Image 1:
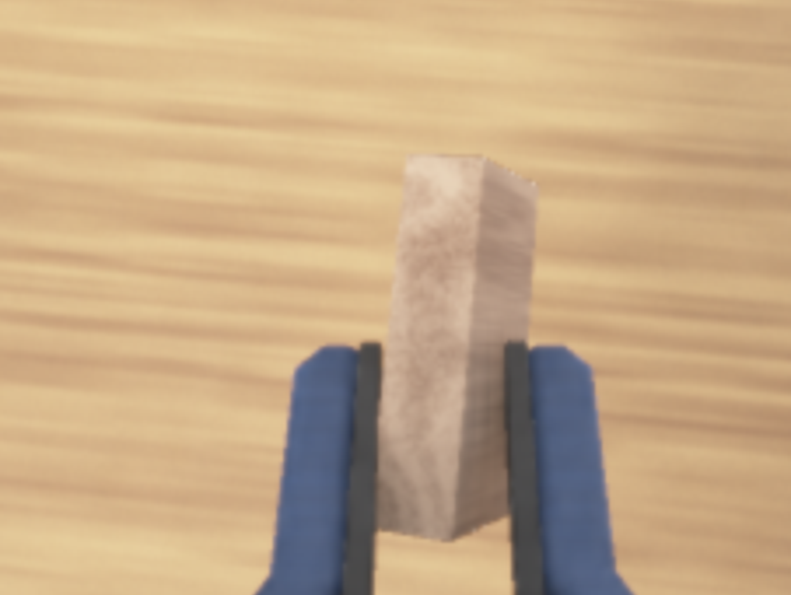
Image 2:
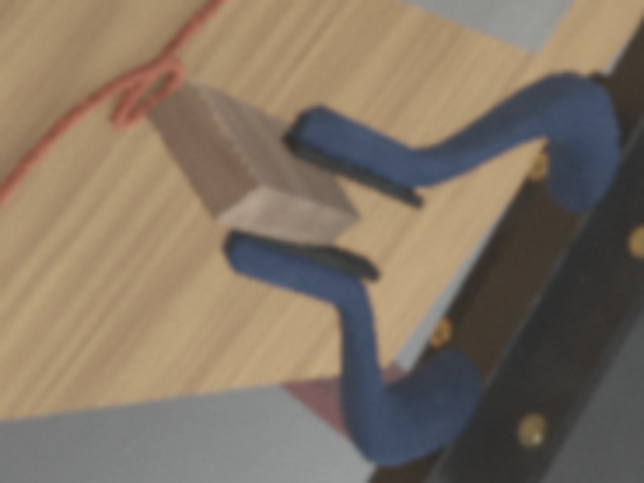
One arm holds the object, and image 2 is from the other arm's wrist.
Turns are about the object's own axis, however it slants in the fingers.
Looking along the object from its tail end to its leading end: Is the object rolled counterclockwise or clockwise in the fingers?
counterclockwise
